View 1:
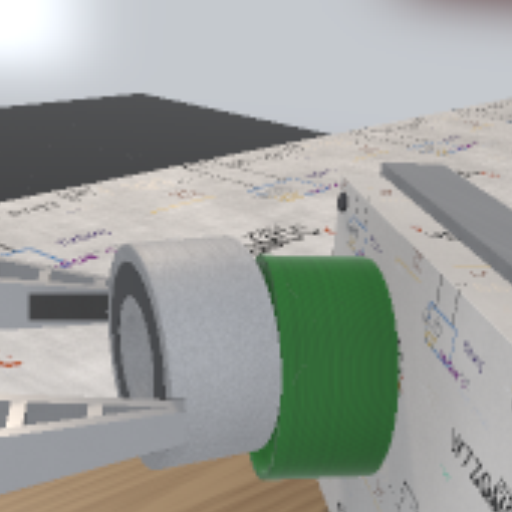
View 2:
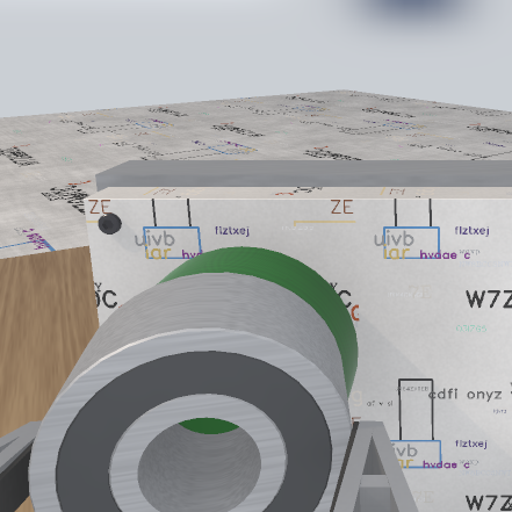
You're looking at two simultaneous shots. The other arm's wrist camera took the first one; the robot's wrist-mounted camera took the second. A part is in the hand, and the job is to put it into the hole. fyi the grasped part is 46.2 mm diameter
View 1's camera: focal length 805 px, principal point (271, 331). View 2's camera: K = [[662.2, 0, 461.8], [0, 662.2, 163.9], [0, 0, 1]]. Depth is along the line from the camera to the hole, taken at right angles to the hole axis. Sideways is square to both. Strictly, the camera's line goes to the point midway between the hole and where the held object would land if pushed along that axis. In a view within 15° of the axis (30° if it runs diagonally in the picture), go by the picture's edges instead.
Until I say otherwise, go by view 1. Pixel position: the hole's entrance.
(258, 367)
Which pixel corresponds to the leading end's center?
(235, 343)
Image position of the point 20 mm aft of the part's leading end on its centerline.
(144, 356)
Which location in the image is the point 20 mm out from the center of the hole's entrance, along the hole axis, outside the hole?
(168, 368)
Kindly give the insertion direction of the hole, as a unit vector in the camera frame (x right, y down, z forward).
[0.98, 0.00, 0.19]
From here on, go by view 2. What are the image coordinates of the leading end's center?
(215, 391)
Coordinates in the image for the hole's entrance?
(210, 409)
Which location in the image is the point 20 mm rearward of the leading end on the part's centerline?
(202, 461)
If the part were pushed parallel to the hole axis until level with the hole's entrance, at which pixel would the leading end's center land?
(227, 373)
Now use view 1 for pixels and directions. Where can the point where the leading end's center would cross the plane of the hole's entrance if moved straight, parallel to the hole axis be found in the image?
(263, 343)
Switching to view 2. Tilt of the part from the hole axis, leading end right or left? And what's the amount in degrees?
left, 12°
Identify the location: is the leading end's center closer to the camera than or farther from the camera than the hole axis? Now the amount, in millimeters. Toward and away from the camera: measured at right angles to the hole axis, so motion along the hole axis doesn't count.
closer, 9 mm
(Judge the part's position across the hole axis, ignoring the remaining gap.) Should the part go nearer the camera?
No
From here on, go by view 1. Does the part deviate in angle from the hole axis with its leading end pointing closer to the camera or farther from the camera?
farther
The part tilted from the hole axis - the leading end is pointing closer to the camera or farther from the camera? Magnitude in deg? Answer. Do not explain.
farther, 12°
